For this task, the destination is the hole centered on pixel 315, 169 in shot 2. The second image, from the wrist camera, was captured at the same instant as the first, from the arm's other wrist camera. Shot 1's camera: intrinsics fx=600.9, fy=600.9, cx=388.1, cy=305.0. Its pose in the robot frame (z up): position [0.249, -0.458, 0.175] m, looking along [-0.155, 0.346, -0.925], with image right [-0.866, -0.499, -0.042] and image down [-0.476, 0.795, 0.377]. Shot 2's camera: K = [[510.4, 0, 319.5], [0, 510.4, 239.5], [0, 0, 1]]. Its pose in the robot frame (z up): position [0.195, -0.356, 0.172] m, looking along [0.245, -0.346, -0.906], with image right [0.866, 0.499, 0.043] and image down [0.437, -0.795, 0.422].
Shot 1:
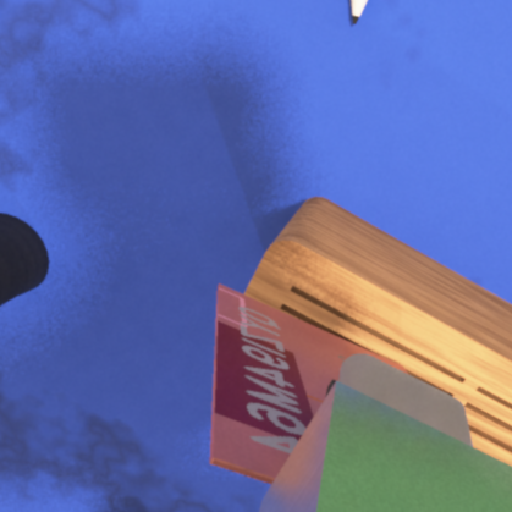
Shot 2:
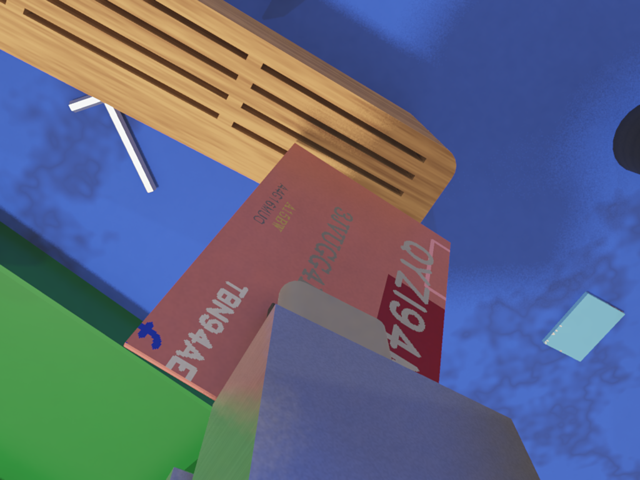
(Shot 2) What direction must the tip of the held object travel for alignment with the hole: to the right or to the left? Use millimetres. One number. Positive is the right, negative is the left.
-14.4

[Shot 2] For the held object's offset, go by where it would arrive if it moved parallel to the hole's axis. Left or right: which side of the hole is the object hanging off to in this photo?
right

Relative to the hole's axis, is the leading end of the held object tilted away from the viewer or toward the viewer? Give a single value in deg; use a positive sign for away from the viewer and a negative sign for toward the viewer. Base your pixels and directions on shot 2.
-2

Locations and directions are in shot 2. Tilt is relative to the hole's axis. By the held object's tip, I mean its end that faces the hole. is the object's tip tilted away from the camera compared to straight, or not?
no

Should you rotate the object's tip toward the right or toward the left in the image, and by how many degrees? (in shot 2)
Toward the left, 18°

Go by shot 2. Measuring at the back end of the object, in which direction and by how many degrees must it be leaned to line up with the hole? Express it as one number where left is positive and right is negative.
-18°

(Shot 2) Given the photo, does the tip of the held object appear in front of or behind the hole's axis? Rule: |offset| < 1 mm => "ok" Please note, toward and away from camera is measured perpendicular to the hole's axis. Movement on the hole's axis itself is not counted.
Behind

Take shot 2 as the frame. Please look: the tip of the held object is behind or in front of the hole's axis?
Behind
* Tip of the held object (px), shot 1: (315, 328)
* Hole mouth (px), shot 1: (380, 335)
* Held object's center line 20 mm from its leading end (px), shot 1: (327, 354)
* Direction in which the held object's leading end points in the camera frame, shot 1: [-0.25, -0.26, 0.93]
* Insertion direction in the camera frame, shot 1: [0.04, -0.38, 0.93]
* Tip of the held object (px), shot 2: (372, 194)
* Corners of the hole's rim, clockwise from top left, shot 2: (235, 122), (391, 207), (388, 211), (233, 127)
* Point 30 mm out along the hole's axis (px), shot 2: (319, 205)
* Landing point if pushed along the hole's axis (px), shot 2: (369, 185)
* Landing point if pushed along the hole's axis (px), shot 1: (319, 316)

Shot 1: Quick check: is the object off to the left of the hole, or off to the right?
It's off to the left.
